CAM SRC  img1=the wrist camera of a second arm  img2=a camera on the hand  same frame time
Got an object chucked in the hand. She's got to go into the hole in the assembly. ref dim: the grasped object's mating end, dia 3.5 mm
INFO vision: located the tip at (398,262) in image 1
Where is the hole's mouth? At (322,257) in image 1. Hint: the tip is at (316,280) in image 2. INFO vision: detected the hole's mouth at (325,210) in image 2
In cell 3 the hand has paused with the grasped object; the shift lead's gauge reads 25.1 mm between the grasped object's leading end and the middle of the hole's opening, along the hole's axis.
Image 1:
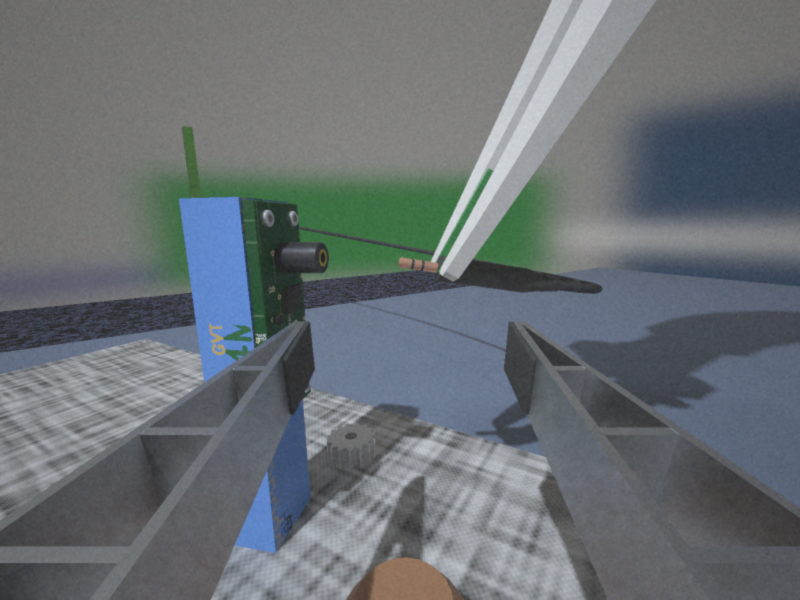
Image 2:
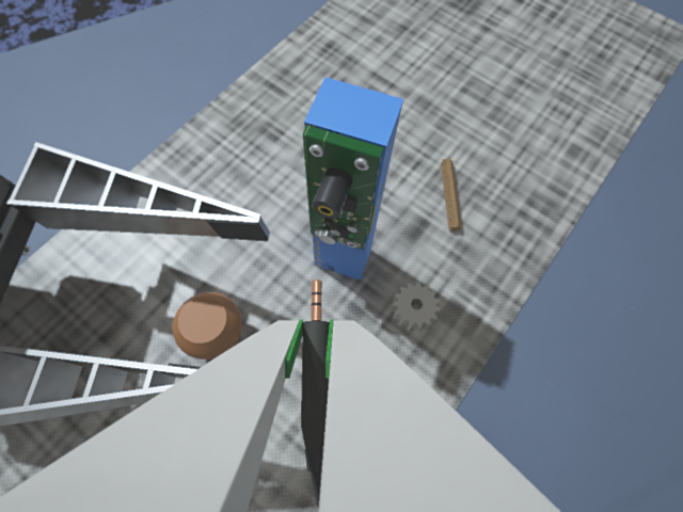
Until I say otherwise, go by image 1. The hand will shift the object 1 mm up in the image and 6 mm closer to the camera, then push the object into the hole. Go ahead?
Not yet. Swing the object's tail end 8° up in the image and 20° closer to the camera, pivoting on its tip. Then make that move, and slide it straight in.
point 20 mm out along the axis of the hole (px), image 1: (379,258)
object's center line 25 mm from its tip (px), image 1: (468,272)
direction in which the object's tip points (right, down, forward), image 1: [-0.98, -0.13, -0.16]
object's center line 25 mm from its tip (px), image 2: (315,356)
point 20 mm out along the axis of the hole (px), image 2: (305,259)
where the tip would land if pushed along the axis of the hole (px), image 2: (340,218)
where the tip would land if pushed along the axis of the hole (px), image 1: (330,261)
